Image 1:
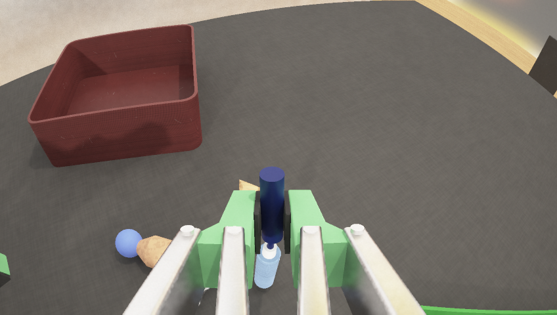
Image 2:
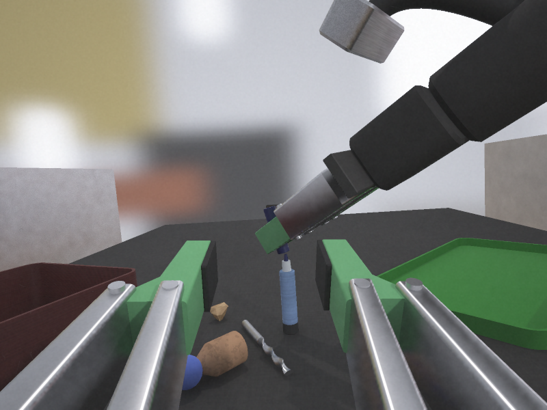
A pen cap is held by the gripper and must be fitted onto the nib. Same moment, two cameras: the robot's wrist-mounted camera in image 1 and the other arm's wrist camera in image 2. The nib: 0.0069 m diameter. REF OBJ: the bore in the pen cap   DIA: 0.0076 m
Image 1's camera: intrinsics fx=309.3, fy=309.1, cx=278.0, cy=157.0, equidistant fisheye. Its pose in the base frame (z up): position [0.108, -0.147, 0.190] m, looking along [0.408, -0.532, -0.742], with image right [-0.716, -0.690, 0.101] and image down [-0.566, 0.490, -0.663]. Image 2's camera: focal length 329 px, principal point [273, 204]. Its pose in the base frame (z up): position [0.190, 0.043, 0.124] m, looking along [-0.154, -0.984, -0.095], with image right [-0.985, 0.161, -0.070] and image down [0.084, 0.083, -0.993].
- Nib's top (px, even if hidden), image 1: [271, 241]
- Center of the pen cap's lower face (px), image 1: [272, 236]
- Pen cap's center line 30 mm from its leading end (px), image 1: [272, 186]
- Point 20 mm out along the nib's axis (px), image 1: [275, 219]
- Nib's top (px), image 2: [285, 254]
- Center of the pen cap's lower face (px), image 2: [283, 252]
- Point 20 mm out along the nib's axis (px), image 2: [283, 228]
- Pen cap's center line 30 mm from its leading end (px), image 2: [271, 215]
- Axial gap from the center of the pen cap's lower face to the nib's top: 1.3 mm
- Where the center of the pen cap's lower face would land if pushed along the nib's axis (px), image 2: [283, 253]
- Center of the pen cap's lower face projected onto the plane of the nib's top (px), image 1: [272, 237]

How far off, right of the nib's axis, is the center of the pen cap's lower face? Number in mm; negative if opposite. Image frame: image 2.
-1.3

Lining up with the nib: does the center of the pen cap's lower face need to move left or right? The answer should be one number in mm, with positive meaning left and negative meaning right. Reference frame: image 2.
-1.3

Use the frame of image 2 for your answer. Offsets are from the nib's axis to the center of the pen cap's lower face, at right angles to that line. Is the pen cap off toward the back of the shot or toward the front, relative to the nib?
Toward the back

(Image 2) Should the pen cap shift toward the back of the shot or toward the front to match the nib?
Toward the front

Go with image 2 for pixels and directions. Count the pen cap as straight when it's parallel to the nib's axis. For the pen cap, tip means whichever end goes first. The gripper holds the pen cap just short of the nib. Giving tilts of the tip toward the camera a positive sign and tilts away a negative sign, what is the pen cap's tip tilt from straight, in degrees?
+4°

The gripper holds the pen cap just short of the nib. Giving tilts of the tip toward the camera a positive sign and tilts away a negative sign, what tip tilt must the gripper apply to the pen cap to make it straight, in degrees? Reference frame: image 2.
-4°

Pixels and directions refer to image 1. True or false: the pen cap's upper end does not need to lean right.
false

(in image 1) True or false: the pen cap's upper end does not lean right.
true

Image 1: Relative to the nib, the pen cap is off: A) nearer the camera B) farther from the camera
B

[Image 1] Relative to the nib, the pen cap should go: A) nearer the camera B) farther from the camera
A
